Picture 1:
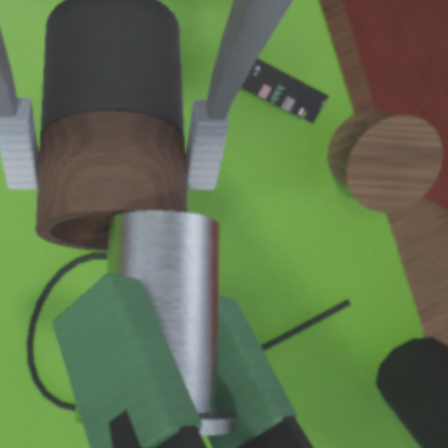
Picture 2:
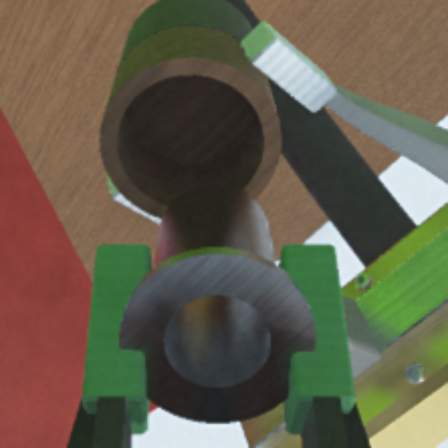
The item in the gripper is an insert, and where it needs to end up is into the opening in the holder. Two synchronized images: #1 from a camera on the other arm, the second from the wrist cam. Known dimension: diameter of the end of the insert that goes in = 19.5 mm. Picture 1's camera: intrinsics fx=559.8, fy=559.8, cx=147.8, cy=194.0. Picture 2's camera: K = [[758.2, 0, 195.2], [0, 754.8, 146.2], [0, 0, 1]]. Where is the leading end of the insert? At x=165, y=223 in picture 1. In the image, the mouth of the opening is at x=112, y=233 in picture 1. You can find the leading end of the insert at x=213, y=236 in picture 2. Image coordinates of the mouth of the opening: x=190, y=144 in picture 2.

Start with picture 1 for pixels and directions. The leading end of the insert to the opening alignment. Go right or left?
Left

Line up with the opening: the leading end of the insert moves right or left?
Left

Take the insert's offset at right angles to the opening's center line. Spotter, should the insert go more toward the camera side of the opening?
No

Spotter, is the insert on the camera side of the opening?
Yes

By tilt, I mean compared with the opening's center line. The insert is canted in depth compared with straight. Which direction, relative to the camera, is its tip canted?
Toward the camera

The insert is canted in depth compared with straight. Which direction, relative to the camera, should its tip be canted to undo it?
Away from the camera

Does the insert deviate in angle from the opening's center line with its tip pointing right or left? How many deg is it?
4° right

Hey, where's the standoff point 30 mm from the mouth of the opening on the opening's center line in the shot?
x=112, y=389

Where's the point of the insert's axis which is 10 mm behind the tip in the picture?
x=162, y=280

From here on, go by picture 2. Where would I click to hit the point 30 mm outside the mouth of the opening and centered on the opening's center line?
x=189, y=236

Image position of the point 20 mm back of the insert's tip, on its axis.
x=215, y=293

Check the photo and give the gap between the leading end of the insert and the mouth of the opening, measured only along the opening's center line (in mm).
2.3

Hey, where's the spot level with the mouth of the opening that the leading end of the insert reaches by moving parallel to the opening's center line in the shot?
x=213, y=230

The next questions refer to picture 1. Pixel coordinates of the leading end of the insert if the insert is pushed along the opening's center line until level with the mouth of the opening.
x=164, y=211

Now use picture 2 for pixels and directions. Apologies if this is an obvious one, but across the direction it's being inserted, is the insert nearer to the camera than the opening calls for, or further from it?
further

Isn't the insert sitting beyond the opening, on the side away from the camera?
Yes
